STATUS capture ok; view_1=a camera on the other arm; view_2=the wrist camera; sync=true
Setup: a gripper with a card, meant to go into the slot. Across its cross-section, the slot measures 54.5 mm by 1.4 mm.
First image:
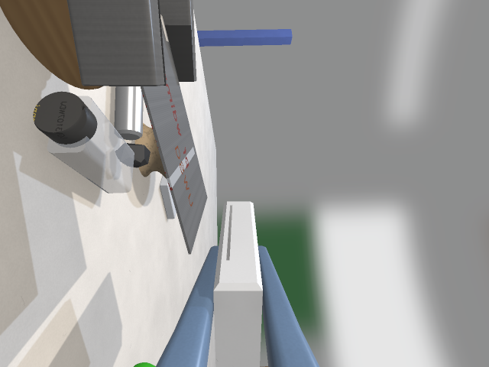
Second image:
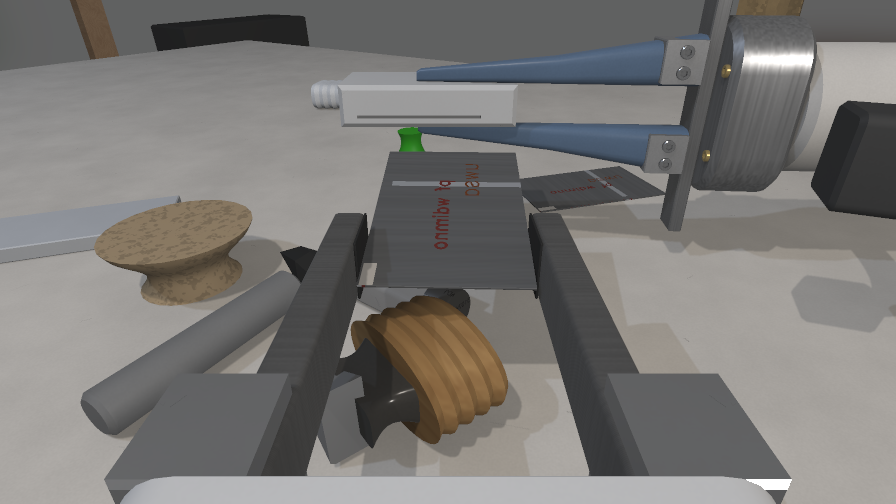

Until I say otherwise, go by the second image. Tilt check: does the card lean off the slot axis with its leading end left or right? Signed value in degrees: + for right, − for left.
2

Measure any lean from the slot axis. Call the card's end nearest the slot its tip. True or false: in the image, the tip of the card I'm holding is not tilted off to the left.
True

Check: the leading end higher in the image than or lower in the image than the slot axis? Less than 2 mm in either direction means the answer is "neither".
Lower

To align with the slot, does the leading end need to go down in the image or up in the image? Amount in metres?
0.0126 m up

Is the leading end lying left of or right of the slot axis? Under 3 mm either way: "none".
Right

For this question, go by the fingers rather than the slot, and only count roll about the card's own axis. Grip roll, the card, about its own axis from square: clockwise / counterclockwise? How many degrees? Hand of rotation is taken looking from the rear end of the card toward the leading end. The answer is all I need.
0°

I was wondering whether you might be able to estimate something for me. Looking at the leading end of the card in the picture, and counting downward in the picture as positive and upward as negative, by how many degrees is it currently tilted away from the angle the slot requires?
-11°

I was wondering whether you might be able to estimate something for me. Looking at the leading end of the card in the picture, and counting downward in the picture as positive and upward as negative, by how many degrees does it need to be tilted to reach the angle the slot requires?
+11°

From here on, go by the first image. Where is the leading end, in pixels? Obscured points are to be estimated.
[200, 220]

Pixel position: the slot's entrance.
[229, 228]

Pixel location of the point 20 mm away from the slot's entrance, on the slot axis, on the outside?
[229, 190]

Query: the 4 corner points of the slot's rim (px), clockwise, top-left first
[230, 206], [232, 206], [229, 259], [226, 259]

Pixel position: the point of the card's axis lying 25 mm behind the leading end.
[185, 166]

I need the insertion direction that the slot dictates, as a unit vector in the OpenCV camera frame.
[-0.01, 0.94, 0.35]

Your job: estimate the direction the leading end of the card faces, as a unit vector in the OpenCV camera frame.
[0.19, 0.93, 0.32]

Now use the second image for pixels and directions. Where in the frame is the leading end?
[452, 152]

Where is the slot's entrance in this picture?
[418, 117]

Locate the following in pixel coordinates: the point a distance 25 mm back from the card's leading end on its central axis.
[451, 182]

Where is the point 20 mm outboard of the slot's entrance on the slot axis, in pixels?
[416, 128]

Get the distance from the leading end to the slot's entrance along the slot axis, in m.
0.0118

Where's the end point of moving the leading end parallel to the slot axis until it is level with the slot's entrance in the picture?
[452, 145]

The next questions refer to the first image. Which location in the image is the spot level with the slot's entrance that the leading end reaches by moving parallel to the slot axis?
[201, 244]

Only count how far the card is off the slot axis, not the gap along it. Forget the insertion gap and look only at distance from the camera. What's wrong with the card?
Too close to the camera.
